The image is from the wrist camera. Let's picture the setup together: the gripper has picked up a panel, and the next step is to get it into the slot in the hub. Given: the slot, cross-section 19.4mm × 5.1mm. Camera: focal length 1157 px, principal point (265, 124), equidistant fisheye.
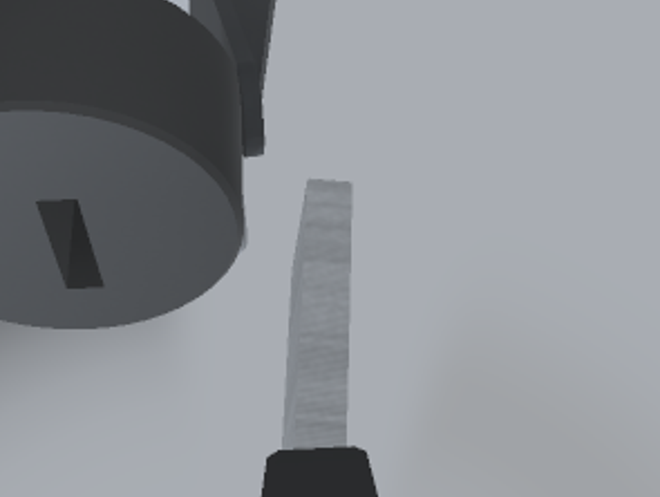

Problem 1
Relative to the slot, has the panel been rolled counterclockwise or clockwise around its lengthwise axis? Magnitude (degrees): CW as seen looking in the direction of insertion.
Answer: 7° clockwise
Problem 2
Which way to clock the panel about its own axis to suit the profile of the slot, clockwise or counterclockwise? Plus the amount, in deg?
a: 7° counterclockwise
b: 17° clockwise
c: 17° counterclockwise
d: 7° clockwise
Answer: a
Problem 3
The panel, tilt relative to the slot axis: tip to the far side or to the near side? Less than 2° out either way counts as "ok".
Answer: Near side
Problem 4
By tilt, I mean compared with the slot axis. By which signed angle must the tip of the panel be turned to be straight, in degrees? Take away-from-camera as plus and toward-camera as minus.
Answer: +3°
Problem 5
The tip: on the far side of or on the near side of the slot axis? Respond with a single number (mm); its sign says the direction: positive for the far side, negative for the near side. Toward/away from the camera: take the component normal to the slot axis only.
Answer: -14
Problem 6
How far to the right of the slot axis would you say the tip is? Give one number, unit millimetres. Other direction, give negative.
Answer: +30
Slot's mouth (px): (71, 246)
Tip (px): (320, 227)
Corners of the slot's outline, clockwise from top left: (35, 201), (77, 199), (104, 287), (66, 289)
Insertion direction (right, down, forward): [-0.03, -0.76, 0.65]
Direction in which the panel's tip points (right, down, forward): [0.06, -0.78, 0.62]
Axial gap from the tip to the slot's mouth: 6 mm
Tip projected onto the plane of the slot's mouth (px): (317, 184)
